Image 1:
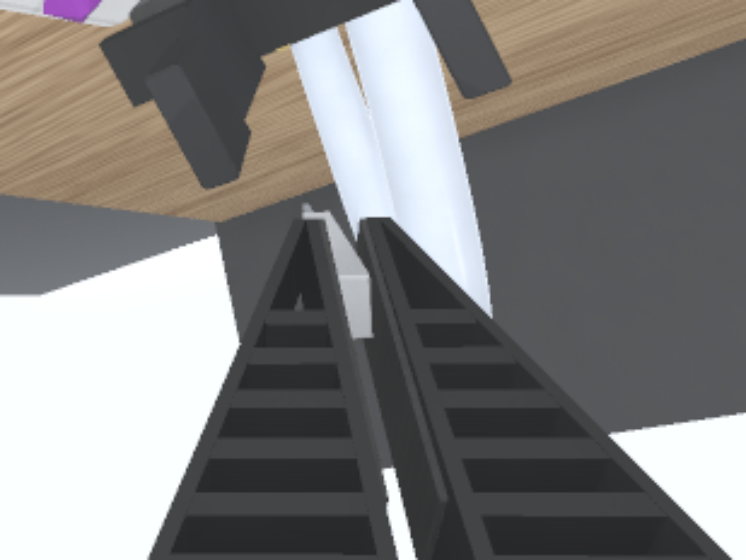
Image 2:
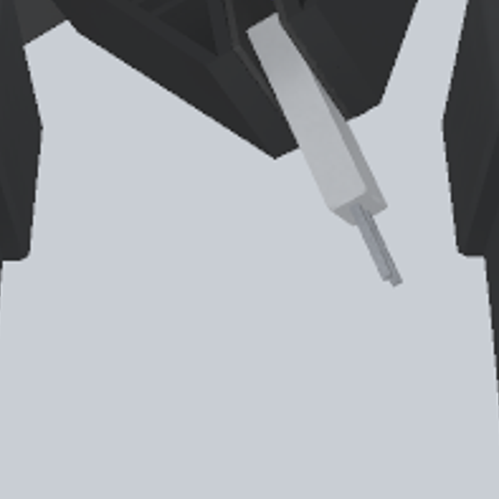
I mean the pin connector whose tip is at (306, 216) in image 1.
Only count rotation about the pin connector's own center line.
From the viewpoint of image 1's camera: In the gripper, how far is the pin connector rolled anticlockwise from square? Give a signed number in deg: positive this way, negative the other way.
0
